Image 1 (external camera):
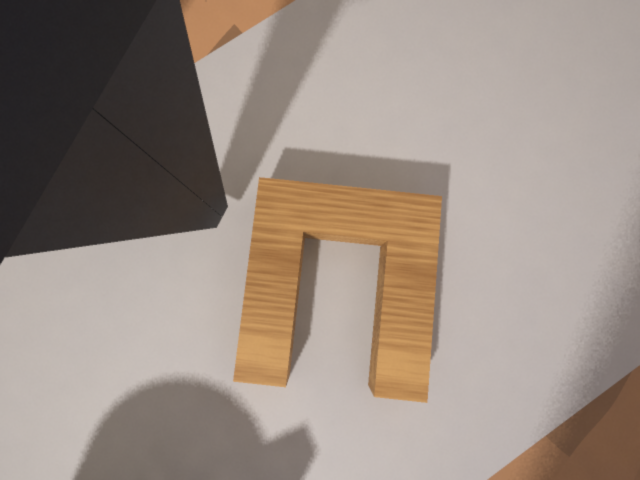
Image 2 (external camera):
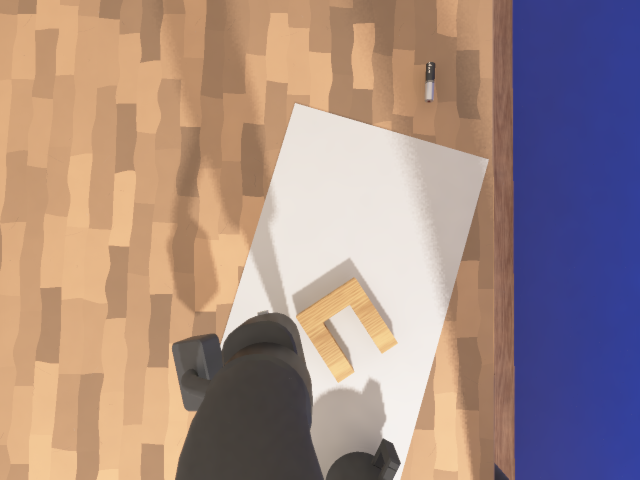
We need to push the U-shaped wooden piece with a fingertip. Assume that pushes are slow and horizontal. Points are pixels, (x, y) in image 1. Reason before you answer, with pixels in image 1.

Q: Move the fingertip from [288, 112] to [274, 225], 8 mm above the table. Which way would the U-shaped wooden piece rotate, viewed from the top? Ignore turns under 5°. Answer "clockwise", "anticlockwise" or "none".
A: Center of mass: [340, 274]
Looking along the push, its line passes 31 mm right of the center of mass.
Pushing on the right turns it counterclockwise.
Answer: anticlockwise
